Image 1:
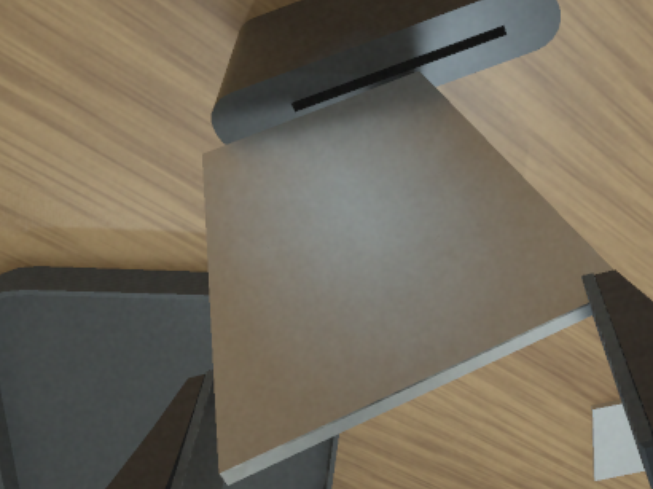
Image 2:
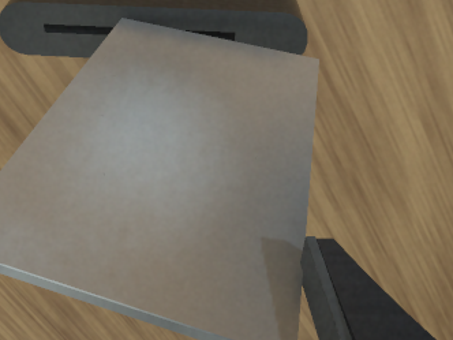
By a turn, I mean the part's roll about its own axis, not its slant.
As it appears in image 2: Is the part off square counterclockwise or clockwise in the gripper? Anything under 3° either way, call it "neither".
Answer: Clockwise
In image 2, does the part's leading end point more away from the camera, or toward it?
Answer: Away
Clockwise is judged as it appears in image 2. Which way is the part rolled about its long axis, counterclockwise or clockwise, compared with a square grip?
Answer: Clockwise
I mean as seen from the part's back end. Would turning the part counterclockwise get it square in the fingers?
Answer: Yes
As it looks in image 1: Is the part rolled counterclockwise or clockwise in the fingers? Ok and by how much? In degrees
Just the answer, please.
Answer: 4° clockwise
